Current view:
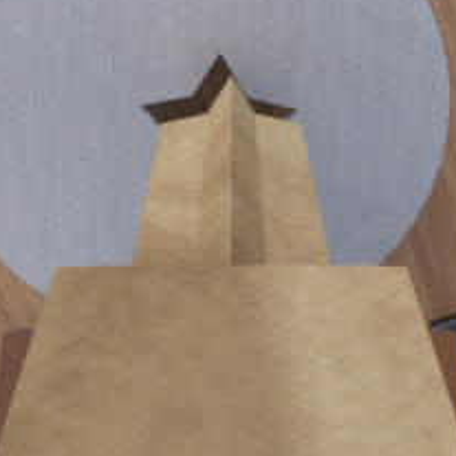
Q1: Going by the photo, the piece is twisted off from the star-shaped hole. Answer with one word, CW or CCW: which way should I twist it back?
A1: CW
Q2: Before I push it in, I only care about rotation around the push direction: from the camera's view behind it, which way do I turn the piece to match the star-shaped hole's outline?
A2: Clockwise
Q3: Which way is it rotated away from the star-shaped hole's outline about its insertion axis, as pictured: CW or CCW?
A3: CCW
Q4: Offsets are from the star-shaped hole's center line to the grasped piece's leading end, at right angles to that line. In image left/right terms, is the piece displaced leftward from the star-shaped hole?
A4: No
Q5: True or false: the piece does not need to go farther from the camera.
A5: False
